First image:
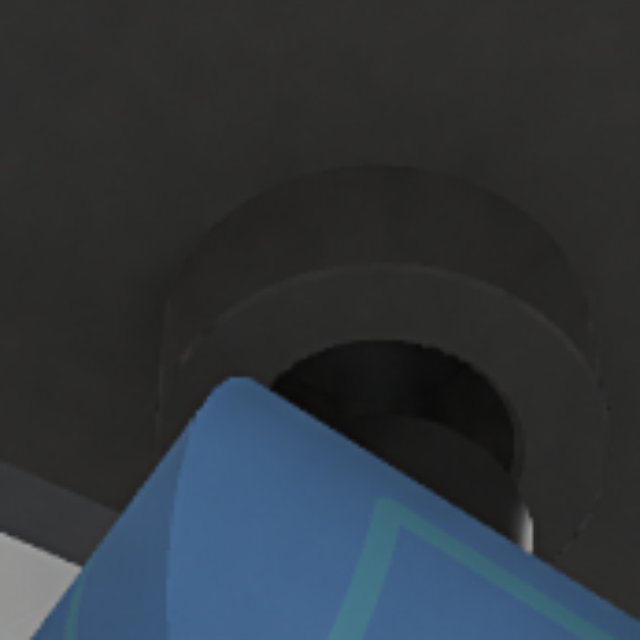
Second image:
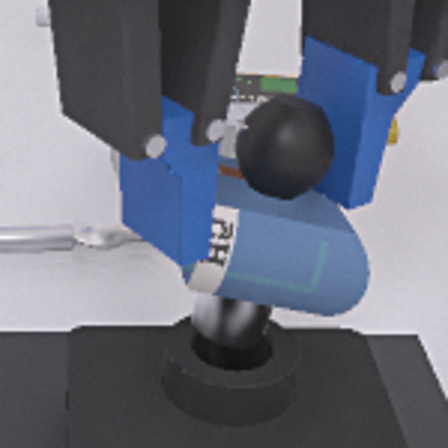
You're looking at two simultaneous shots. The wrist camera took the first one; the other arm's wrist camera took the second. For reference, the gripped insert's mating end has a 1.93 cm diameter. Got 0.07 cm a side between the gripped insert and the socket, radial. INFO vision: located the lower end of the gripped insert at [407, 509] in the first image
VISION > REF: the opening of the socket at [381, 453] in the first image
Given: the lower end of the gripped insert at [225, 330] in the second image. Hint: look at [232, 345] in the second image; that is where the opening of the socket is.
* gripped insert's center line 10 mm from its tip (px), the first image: [379, 613]
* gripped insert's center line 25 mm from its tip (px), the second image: [254, 242]
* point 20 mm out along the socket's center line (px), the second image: [240, 280]
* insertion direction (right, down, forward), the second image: [-0.05, 0.81, 0.59]
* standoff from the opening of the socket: 4.5 mm
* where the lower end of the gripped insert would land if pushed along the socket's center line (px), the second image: [224, 345]
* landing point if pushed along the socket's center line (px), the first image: [404, 465]

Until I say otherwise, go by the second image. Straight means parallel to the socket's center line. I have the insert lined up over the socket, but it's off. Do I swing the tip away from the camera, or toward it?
Away from the camera.

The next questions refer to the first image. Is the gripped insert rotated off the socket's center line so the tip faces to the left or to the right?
right

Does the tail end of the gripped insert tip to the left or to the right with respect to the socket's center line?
left
